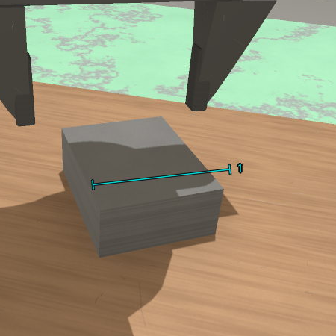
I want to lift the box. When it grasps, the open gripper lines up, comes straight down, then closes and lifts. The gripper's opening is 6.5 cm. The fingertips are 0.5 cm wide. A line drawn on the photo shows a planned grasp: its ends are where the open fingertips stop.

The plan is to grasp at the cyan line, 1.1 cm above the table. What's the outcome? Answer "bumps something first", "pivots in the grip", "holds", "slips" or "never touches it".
bumps something first
